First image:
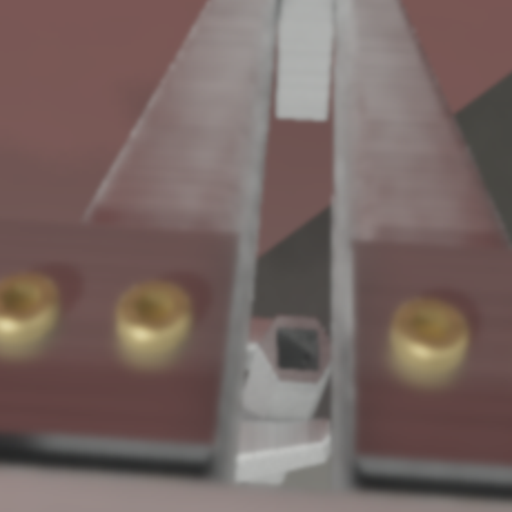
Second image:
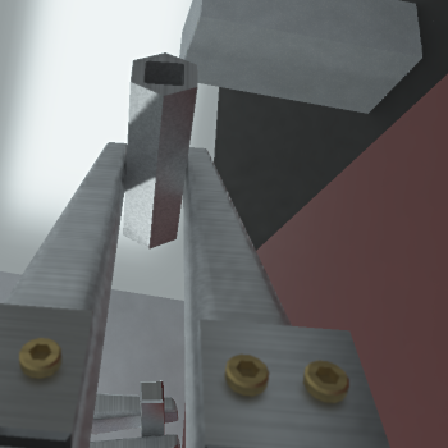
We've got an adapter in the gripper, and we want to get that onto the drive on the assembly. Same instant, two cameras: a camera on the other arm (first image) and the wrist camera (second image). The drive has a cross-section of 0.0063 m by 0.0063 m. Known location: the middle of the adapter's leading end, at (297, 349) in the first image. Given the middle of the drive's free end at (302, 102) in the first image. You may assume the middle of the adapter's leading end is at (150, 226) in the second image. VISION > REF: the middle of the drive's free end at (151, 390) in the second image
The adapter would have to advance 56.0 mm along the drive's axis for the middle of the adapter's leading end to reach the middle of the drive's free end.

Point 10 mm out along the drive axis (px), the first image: (299, 156)
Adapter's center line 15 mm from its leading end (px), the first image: (283, 391)
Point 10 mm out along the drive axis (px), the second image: (151, 366)
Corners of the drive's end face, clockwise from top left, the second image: (141, 381), (161, 381), (162, 399), (141, 400)
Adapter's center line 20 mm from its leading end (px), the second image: (156, 157)
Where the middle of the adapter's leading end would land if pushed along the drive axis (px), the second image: (153, 386)
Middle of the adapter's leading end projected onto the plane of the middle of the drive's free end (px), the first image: (312, 100)

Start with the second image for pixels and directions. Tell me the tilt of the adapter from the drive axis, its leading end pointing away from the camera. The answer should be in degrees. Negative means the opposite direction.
8

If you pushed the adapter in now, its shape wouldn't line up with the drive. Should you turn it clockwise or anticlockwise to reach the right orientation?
Turn it anticlockwise.

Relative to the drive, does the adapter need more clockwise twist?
No.

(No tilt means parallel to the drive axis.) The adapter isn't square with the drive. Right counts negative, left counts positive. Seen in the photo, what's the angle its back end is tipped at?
-4°

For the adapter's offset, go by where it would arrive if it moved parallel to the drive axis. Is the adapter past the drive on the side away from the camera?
Yes

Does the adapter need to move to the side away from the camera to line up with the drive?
No
